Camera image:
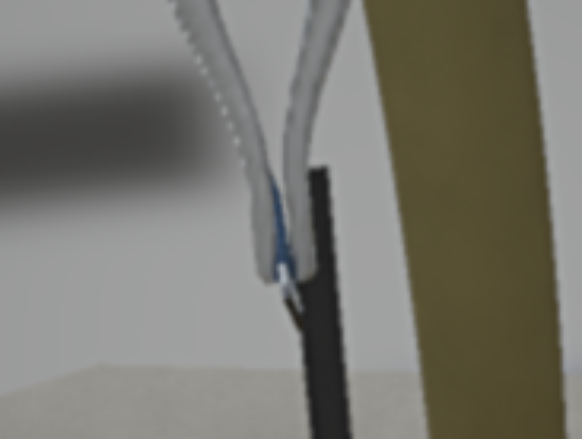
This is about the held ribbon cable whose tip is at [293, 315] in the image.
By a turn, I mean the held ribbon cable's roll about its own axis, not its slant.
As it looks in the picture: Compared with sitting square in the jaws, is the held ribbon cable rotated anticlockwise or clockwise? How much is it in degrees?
17 deg anticlockwise

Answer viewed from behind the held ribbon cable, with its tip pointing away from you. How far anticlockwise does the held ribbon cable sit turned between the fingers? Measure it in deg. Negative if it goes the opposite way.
-17
